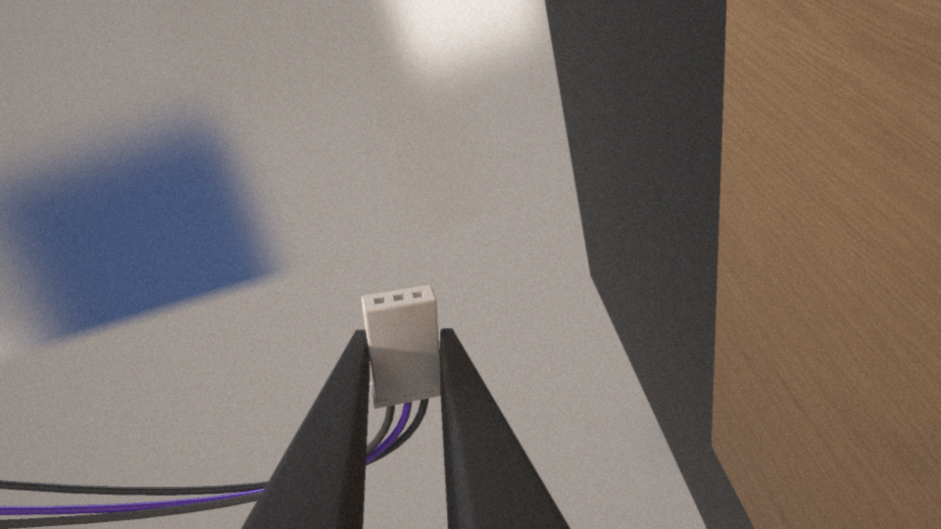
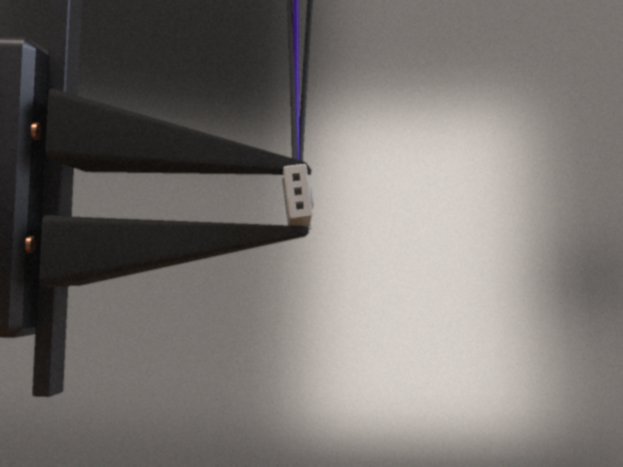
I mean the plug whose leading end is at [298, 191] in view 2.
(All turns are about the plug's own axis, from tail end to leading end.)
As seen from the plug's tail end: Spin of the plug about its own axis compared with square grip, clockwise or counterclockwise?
clockwise
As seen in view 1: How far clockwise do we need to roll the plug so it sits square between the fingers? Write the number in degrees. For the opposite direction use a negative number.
+9
